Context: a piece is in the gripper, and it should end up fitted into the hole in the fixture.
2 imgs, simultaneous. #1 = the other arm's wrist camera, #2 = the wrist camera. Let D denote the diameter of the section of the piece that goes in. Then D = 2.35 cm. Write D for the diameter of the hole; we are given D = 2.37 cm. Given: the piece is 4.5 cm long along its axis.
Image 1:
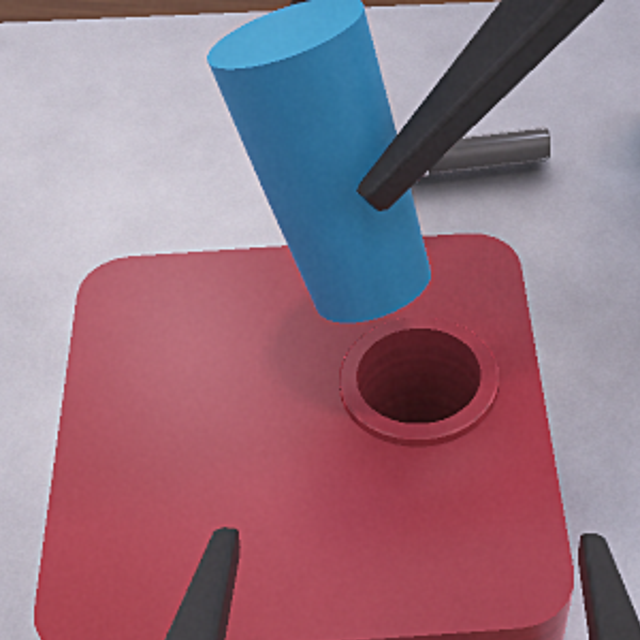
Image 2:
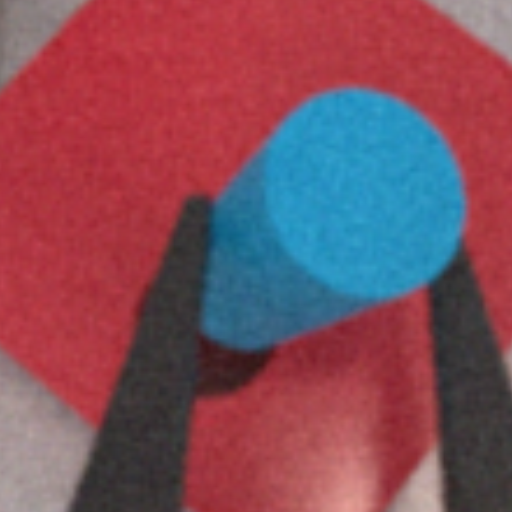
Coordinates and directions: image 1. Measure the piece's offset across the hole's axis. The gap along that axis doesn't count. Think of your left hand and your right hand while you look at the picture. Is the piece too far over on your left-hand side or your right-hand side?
It's too far over on the left-hand side.
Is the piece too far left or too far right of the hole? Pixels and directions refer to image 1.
left
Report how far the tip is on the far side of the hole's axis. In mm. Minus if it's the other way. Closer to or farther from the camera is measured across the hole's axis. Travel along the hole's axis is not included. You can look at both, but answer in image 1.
+3
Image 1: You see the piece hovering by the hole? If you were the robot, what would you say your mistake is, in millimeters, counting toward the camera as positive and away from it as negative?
-3 mm
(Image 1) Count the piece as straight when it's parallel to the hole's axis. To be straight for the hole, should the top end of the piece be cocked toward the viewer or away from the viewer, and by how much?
Toward the viewer, 16°
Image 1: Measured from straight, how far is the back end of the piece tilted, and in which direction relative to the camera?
16°, away from the camera
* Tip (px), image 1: [372, 288]
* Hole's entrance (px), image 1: [418, 374]
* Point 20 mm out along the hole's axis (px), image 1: [416, 299]
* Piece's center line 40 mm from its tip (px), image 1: [296, 64]
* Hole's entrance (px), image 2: [205, 325]
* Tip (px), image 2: [246, 276]
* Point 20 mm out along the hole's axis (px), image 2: [194, 299]
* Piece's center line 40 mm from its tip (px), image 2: [350, 202]
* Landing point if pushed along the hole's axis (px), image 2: [252, 303]
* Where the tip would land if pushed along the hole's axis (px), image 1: [378, 363]
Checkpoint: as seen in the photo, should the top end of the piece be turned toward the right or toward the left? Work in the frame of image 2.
left
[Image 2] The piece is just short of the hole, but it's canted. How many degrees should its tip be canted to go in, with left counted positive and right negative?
-21°
